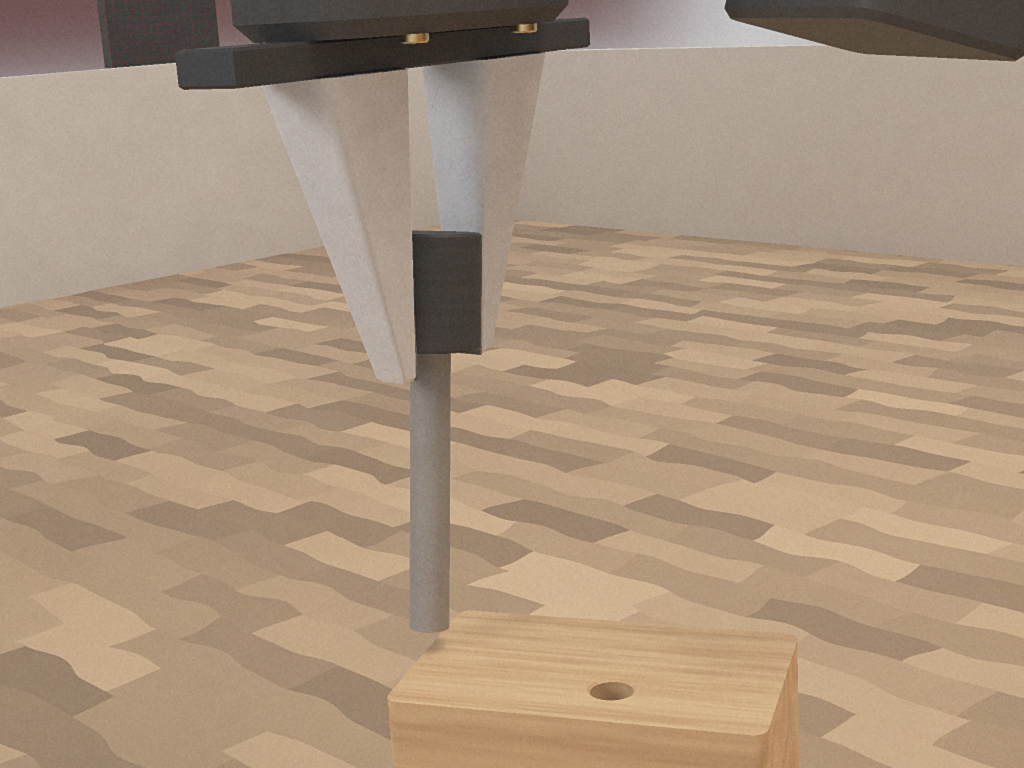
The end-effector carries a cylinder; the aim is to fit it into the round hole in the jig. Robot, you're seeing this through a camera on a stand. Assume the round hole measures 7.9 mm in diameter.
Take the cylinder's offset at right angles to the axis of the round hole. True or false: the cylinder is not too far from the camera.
False
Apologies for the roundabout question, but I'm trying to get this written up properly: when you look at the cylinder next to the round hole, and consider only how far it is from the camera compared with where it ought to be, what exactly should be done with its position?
Move it closer to the camera
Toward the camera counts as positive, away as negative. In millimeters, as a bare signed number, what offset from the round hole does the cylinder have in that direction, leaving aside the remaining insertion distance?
-22.9
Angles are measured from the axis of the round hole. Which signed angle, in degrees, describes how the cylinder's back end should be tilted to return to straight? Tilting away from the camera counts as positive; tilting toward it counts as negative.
-6.6°
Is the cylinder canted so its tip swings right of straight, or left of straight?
Left
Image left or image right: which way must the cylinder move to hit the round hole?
Image right
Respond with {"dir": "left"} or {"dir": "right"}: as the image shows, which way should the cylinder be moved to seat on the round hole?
{"dir": "right"}
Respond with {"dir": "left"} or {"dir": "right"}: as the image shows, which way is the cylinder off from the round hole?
{"dir": "left"}
